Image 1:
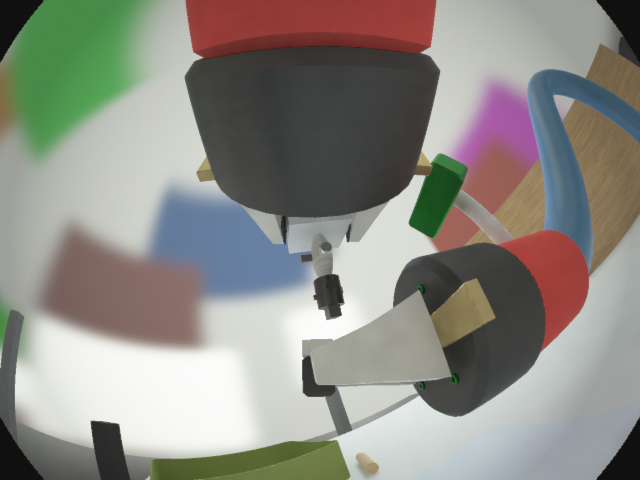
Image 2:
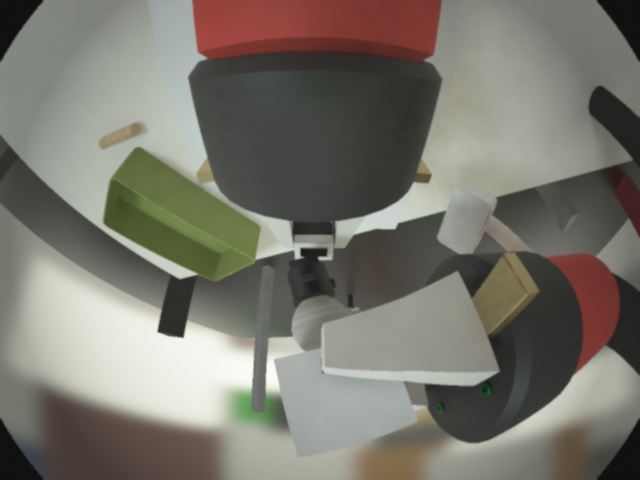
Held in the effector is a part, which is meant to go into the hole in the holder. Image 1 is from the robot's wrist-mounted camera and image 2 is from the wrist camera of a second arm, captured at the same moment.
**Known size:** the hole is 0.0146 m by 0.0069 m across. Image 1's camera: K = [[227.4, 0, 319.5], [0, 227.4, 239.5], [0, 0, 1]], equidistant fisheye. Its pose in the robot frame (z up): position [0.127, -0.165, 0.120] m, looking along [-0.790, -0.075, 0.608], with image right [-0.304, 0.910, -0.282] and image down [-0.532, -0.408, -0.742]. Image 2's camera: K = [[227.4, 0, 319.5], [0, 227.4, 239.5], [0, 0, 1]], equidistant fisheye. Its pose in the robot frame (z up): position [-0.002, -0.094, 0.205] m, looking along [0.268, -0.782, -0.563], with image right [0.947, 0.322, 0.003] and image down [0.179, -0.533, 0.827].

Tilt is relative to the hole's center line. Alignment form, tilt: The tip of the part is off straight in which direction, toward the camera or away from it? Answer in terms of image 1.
The tip is off straight by 14° away from the camera.
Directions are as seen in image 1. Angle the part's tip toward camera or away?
toward
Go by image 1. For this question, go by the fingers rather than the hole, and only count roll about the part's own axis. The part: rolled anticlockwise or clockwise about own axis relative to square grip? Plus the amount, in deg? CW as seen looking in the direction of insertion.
Anticlockwise, 7°
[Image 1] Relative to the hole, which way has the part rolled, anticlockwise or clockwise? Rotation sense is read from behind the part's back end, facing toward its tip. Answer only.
Anticlockwise
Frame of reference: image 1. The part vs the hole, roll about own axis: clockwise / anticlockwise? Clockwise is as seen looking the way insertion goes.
Anticlockwise
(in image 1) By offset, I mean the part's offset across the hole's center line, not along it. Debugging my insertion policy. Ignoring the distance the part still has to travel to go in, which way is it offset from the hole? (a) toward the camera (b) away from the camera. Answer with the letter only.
b
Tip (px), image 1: (333, 318)
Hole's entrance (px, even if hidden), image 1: (317, 344)
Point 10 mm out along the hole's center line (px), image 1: (317, 323)
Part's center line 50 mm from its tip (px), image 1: (315, 228)
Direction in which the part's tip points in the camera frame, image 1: [0.18, 0.90, -0.41]
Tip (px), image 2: (303, 260)
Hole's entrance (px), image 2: (313, 252)
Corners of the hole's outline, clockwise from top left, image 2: (299, 247), (327, 247), (327, 256), (300, 257)
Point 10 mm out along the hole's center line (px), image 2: (313, 266)
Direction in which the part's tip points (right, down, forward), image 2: [-0.26, -0.74, 0.62]
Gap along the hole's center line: 0.0138 m
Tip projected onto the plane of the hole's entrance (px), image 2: (304, 240)
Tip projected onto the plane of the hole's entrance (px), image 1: (335, 345)
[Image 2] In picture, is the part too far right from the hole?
No
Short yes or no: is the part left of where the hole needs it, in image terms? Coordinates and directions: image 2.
Yes
